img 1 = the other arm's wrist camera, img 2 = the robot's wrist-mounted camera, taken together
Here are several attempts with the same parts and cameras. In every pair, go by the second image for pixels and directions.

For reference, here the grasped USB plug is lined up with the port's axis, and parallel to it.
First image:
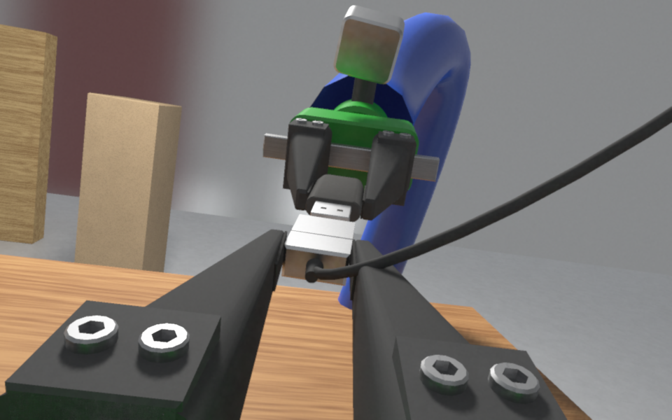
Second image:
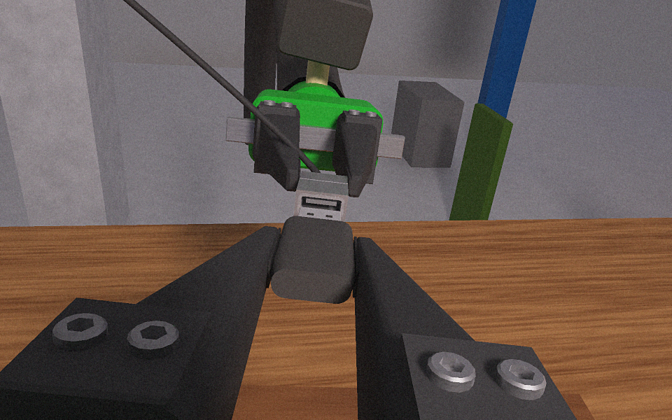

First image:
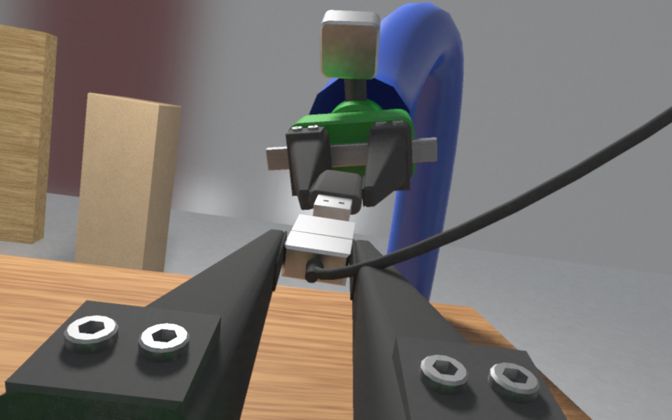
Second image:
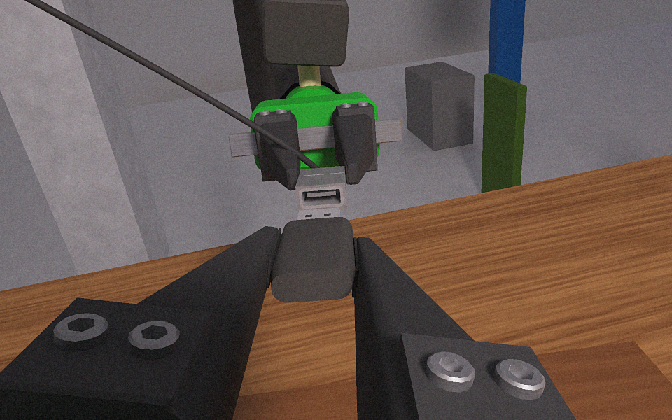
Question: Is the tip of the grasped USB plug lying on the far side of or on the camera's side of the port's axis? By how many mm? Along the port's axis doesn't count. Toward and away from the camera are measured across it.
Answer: 0.1 mm to the far side
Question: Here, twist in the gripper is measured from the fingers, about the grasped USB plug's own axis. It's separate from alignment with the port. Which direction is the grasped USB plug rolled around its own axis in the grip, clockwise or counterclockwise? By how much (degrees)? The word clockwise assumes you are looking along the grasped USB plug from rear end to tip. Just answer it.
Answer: 12° counterclockwise

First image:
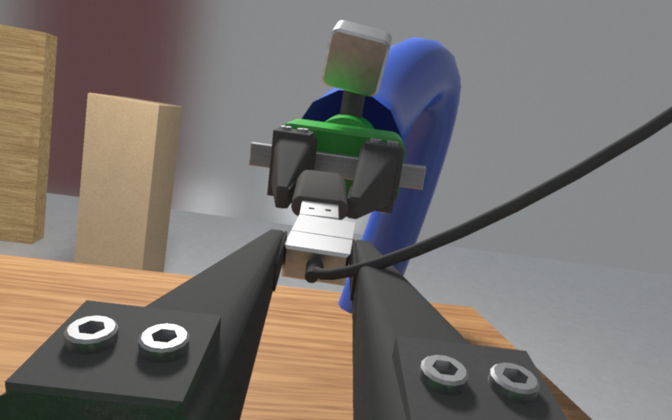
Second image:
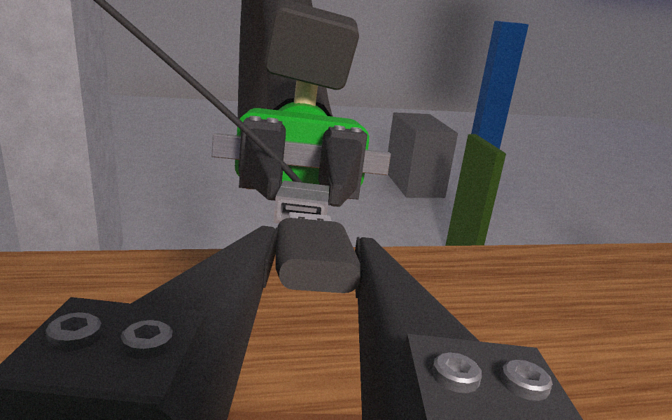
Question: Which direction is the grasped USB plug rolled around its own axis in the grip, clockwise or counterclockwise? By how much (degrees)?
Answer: 0°
